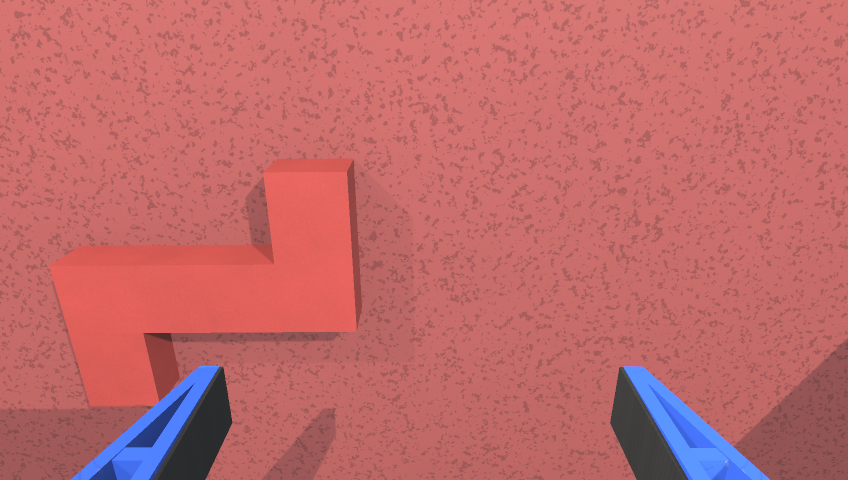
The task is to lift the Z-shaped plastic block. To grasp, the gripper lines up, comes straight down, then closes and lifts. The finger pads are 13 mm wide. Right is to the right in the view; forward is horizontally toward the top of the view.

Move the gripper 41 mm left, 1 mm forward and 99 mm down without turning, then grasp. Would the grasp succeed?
Yes.

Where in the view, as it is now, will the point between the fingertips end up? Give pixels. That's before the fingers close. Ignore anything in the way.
(304, 212)

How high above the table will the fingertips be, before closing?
16 mm
